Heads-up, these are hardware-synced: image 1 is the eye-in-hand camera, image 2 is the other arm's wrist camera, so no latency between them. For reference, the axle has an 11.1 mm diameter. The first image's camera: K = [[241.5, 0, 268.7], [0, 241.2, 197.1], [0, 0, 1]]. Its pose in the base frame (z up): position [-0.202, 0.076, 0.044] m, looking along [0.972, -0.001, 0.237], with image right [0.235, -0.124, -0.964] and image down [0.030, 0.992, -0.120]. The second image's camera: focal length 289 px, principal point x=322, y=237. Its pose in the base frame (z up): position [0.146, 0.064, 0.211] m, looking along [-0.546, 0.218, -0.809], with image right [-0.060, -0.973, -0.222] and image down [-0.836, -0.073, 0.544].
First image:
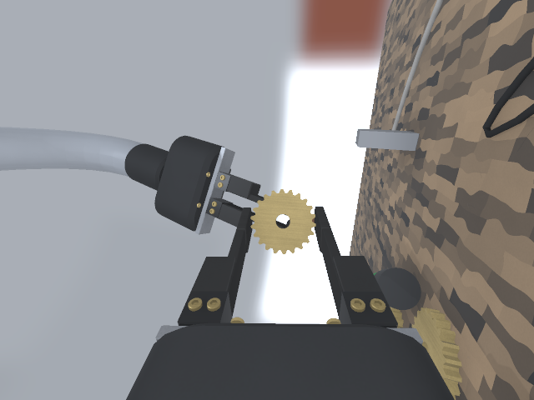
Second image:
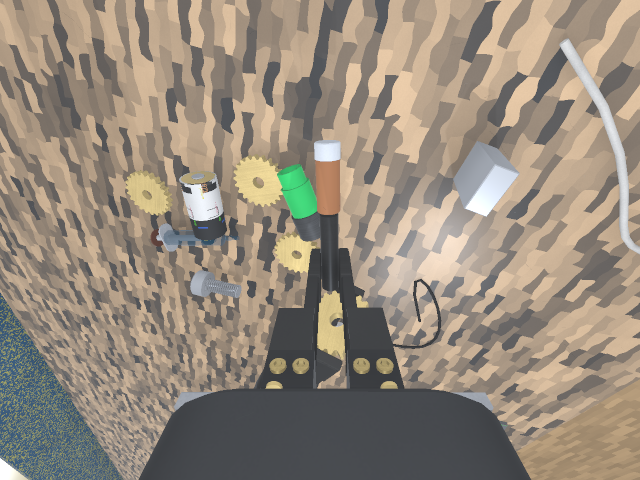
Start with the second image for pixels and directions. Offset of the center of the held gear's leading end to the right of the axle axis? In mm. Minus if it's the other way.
4.3
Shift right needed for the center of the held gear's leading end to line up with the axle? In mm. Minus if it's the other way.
-4.3
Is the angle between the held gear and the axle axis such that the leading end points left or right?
left
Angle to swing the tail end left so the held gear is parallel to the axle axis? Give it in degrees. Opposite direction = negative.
8
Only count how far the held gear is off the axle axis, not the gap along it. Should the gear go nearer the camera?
No
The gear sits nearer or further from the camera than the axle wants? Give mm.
Nearer, 1.4 mm.
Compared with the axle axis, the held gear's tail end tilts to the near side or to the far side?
far side
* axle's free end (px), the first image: x=291, y=225
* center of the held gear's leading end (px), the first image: x=283, y=221
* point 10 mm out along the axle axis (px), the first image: x=288, y=225
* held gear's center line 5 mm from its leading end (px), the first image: x=283, y=221
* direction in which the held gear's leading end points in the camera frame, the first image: [0.06, 0.09, 0.99]
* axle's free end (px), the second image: x=330, y=288
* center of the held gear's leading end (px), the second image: x=337, y=319
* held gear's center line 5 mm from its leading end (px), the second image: x=338, y=323
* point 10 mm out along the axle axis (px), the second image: x=330, y=300
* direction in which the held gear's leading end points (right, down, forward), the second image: [-0.18, -0.73, -0.65]
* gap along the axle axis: 25.5 mm
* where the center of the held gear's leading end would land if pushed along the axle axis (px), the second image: x=336, y=289
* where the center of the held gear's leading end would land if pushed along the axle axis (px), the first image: x=291, y=220
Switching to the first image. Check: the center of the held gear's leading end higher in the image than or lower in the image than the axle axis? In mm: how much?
4.4 mm higher
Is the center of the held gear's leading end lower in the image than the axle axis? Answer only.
no
